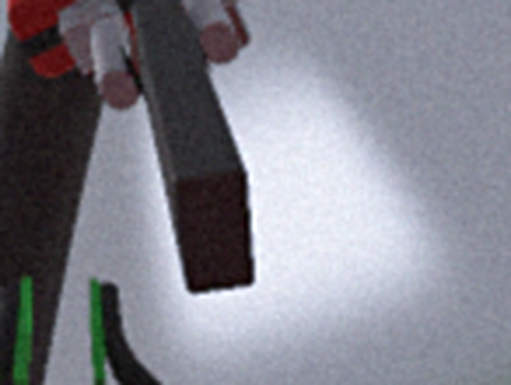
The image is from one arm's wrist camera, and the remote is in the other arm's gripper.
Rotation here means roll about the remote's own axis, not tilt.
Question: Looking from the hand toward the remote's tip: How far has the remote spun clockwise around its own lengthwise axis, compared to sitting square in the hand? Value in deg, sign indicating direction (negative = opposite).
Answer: -18
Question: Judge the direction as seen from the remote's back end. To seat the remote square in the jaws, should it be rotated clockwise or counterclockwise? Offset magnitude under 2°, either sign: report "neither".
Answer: clockwise
